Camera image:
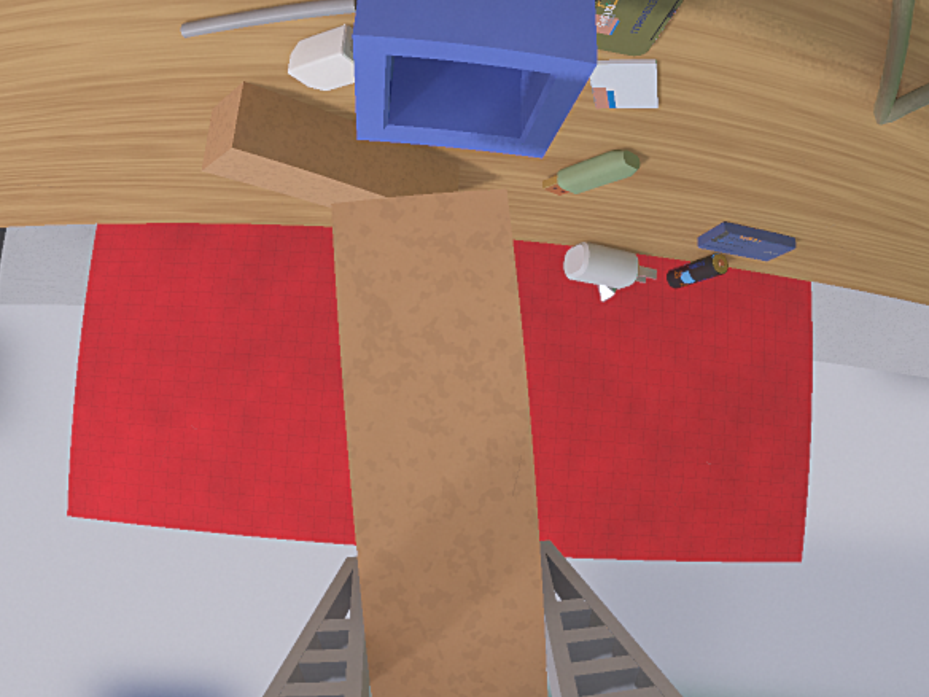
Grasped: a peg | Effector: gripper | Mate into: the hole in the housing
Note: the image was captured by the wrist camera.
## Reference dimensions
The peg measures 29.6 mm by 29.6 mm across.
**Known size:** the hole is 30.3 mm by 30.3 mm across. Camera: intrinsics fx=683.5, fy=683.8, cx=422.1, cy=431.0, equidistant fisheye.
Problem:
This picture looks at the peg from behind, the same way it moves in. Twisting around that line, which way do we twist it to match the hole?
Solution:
Clockwise.

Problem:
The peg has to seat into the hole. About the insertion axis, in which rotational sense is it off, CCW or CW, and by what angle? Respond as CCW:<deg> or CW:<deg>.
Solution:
CCW:5

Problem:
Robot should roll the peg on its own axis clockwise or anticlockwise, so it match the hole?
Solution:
clockwise

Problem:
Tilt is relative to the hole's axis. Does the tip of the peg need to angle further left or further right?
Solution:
Further right

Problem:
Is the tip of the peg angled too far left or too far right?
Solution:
Too far left

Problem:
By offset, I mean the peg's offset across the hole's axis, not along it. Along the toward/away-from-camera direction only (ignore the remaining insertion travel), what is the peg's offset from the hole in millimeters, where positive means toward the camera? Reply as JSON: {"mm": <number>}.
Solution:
{"mm": 4}

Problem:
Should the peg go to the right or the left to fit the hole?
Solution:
It should go to the right.

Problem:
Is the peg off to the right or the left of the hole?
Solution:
It's off to the left.

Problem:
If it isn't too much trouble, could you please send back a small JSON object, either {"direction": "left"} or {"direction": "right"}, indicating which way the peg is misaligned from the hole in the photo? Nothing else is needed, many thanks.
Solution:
{"direction": "left"}
